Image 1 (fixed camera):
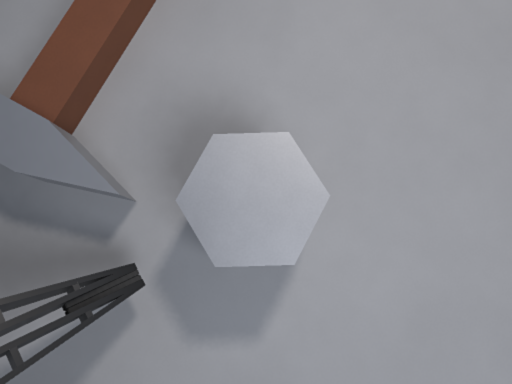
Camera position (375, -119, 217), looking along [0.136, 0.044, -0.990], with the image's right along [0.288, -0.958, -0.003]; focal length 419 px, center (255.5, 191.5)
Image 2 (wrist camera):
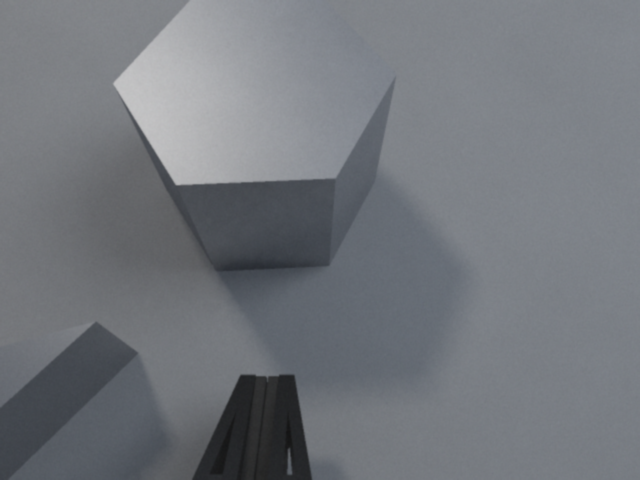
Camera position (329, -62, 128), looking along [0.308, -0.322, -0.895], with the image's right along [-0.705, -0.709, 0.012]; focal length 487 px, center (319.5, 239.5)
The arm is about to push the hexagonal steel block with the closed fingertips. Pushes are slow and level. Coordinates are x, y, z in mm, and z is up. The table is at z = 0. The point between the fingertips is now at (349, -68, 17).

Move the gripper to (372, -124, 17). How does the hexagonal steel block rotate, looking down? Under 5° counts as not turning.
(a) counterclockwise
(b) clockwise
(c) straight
a
